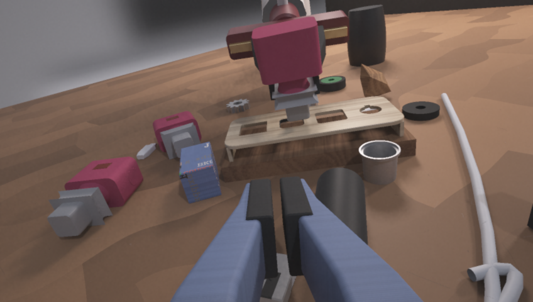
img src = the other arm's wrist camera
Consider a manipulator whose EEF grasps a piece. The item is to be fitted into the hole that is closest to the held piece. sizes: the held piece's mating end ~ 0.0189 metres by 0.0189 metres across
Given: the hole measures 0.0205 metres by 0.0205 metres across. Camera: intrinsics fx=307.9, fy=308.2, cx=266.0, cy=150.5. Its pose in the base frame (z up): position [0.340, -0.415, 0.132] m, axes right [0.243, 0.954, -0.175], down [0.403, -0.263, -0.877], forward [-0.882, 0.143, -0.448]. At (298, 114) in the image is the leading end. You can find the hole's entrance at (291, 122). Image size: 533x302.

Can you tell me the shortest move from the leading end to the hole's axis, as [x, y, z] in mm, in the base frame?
[-7.0, -4.9, 0.0]
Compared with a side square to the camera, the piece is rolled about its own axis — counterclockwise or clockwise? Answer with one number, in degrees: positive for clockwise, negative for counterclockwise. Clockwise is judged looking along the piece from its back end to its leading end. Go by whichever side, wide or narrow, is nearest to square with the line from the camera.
1
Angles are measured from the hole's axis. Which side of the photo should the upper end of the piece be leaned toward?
The right.
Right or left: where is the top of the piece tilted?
left
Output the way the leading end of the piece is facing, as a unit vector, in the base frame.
[-0.15, 0.07, -0.99]
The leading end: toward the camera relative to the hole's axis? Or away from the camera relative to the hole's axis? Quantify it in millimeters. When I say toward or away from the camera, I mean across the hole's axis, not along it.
Unclear from this view: probably between 8.0 mm toward and 2.0 mm away. A closer look or another angle would help.
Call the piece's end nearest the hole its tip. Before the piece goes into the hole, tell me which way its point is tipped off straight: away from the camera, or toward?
Away
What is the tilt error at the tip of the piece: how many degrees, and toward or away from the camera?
9° away from the camera
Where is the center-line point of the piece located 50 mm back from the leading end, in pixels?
(288, 57)
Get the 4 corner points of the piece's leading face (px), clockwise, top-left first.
(287, 111), (307, 107), (310, 118), (288, 122)
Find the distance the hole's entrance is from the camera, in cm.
27.0 cm
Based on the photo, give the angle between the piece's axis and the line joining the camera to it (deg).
60°
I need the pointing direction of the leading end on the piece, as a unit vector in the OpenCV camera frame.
[0.20, 0.79, 0.58]
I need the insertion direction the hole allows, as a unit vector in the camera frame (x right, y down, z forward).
[0.17, 0.88, 0.45]
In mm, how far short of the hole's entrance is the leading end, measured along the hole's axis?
7.9 mm
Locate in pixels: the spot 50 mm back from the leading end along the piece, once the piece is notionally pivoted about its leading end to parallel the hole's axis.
(289, 54)
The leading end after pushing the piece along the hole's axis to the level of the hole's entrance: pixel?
(299, 123)
